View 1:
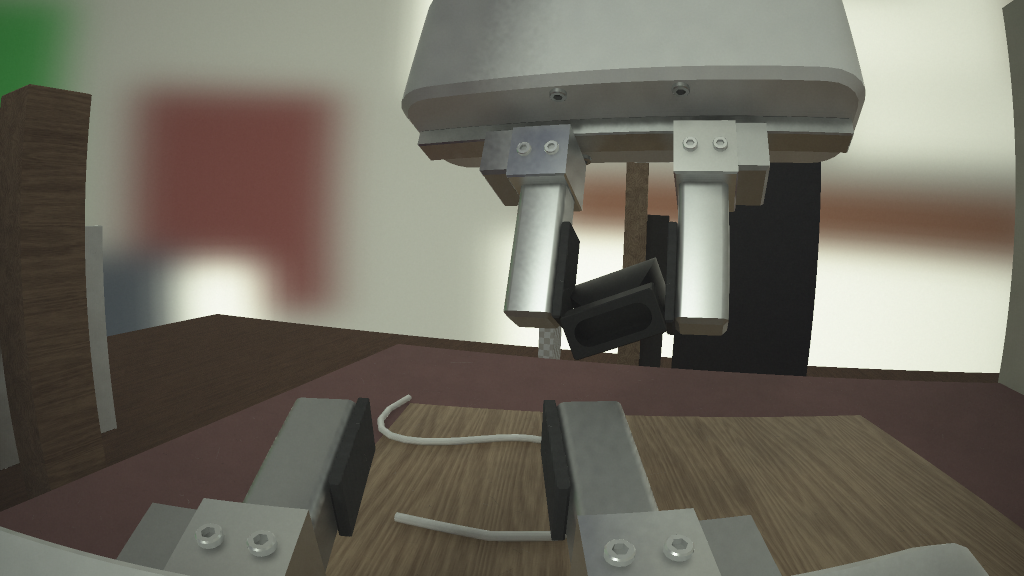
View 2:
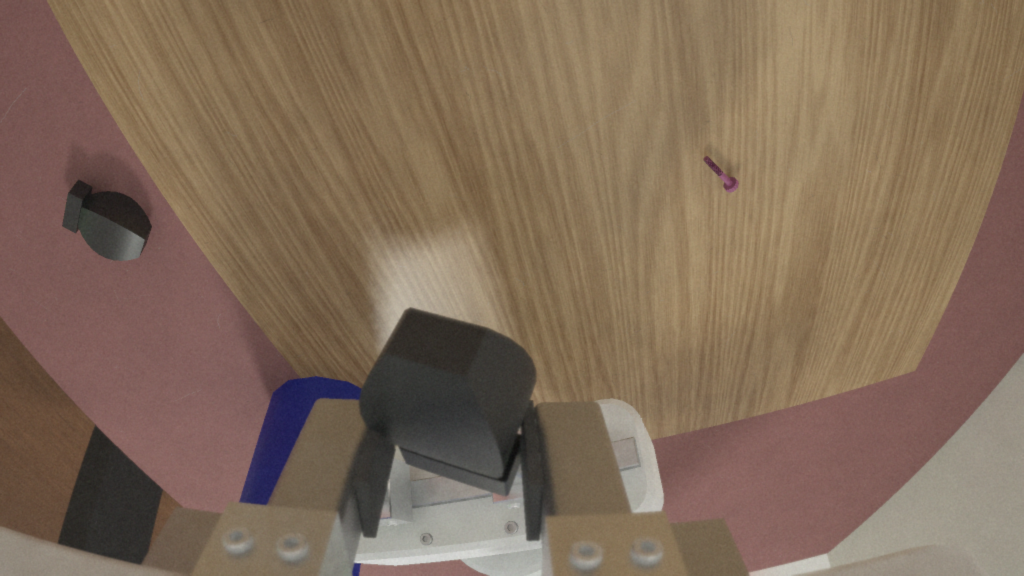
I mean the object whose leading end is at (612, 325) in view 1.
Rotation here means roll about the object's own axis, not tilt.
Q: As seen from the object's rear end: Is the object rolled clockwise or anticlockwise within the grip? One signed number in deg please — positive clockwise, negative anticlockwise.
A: 19.9
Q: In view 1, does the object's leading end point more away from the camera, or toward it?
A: toward
